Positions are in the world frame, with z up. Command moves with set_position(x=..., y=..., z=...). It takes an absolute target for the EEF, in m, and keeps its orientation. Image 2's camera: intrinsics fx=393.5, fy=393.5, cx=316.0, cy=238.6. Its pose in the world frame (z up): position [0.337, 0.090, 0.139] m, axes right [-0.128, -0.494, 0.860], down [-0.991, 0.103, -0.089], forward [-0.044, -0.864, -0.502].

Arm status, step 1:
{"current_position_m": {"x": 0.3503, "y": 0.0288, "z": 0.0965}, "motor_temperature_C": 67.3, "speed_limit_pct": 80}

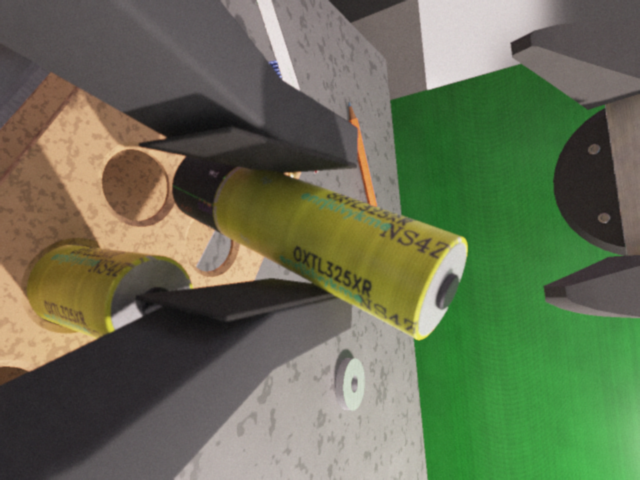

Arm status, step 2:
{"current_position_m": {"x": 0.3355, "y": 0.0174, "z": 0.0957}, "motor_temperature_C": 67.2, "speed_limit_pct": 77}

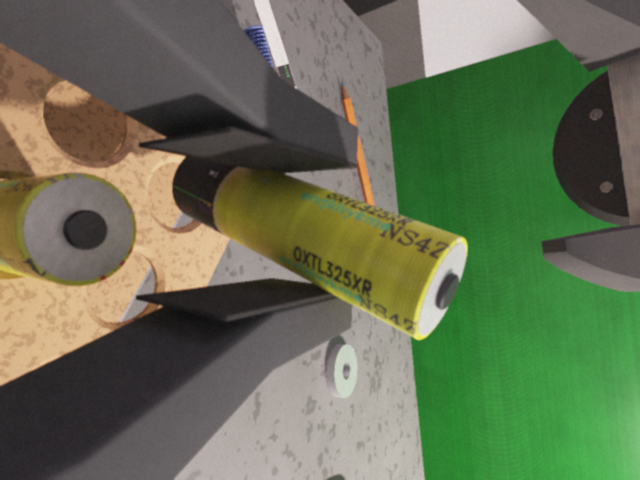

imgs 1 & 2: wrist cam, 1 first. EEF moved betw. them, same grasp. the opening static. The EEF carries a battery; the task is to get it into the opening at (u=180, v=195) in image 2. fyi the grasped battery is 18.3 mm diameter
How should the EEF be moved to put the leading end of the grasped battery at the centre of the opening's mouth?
set_position(x=0.3347, y=0.0111, z=0.0798)
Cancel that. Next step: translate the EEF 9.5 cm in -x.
set_position(x=0.2405, y=0.0174, z=0.0957)
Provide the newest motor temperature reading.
67.2 C
